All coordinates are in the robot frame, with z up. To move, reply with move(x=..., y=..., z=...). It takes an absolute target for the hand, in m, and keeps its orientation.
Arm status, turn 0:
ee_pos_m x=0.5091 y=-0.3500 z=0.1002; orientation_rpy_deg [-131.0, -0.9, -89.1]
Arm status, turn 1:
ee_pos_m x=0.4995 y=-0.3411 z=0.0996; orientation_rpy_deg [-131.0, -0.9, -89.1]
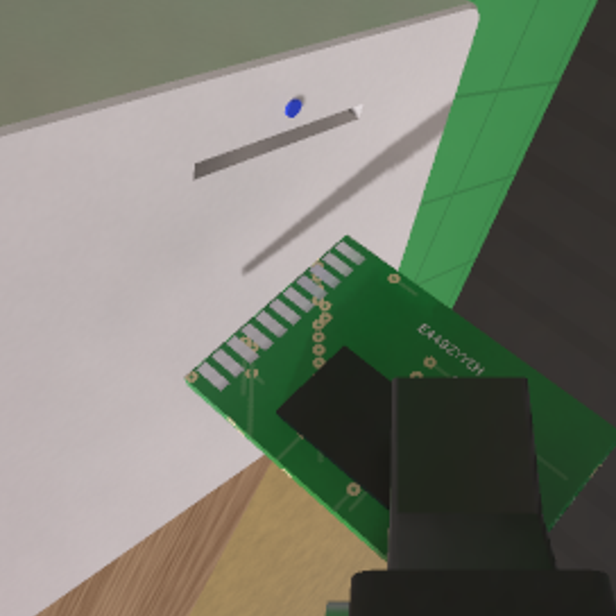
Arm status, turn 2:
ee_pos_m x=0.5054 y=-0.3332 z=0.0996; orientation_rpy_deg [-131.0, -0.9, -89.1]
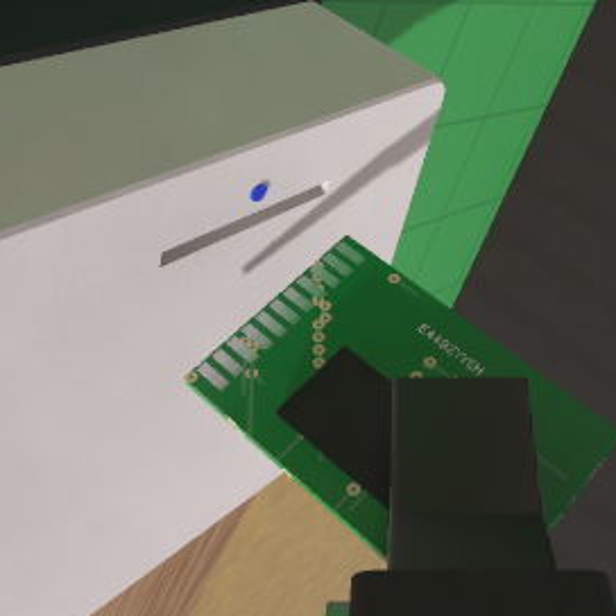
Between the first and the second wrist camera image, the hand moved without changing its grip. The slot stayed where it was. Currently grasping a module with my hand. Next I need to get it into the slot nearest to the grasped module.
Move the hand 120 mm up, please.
move(x=0.5054, y=-0.3332, z=0.2196)
